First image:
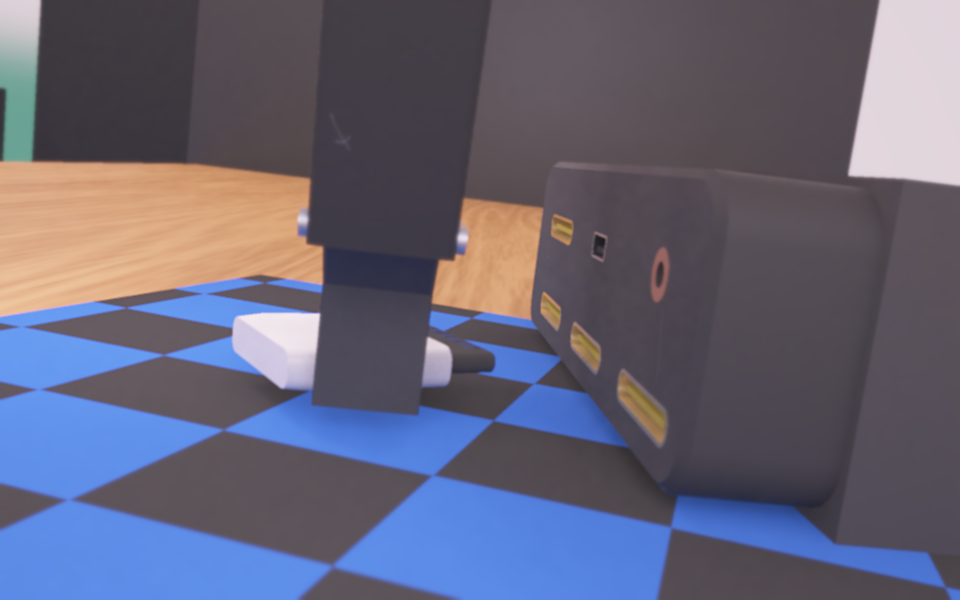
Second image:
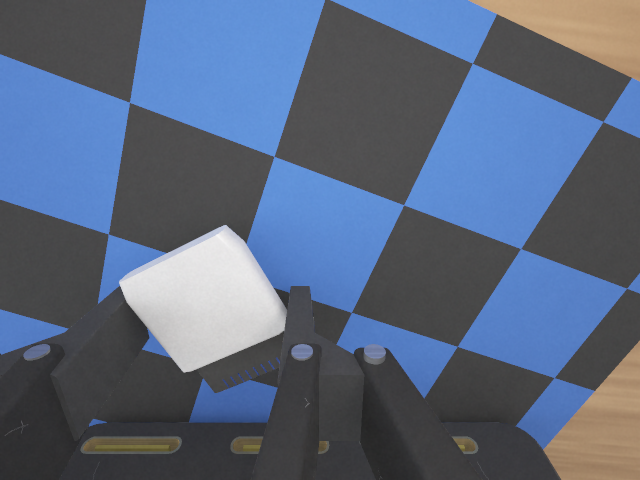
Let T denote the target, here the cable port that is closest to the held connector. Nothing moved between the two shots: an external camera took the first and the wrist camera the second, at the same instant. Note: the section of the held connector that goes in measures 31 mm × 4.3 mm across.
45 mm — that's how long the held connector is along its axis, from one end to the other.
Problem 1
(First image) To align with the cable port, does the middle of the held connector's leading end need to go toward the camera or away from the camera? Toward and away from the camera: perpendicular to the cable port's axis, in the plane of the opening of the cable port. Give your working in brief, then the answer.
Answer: The first image: leading end at (458, 347), cable port at (584, 346)
The second image: leading end at (257, 372), cable port at (279, 444)
Let g be the gap along the axis, d the offset away from the first image's camera, and s the offset downward in the first image
s ≈ 3.1 mm
In the first image it looks 27.4 mm out along the axis: 0.98 g + 0.22 d = 27.4
In the second image it looks -5.6 mm across the axis (right is positive): 1.0 d - 0.04 s = -5.6
Solving: g = 29.2 mm, d = -5.5 mm
Final answer: away
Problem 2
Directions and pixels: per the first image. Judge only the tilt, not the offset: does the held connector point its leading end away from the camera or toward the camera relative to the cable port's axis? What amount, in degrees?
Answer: away, 26°
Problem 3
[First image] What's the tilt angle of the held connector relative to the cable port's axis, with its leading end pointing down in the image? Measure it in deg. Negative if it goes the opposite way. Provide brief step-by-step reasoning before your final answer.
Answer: Leading end at (458, 347)
30 mm back along its center line: (331, 349)
If it were straight, that would be at (321, 332)
The difference has a component of 14.3 px down in the image
At about 4.77 px/mm, that's 14.3 / 4.77 = 3.0 mm
Its tail end leans asin(3.0 / 30) = 6° that way, so its leading end points up in the image
Final answer: -6
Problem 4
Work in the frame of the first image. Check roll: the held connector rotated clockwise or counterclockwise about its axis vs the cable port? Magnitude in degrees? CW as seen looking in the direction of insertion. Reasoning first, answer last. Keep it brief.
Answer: Across its leading end, its midline runs from (457, 356) to (459, 337)
Matched to the cable port, that would run from (457, 356) to (459, 337)
So it's rolled about 0°
Final answer: 0°
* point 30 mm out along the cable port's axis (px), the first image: (454, 332)
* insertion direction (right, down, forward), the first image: [0.99, 0.11, 0.10]
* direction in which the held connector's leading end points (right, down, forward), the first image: [0.85, 0.01, 0.53]
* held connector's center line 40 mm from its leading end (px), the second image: (183, 269)
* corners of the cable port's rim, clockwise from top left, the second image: (235, 438), (326, 438), (326, 451), (232, 451)
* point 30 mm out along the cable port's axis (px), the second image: (275, 375)
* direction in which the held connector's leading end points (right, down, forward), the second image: [0.45, 0.83, 0.34]
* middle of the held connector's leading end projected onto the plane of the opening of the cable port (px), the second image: (263, 439)
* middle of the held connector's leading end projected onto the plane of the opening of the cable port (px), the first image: (588, 360)
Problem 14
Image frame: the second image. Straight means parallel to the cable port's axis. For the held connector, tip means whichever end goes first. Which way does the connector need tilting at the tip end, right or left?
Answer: Left
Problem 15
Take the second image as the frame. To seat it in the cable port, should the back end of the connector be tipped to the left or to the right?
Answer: right
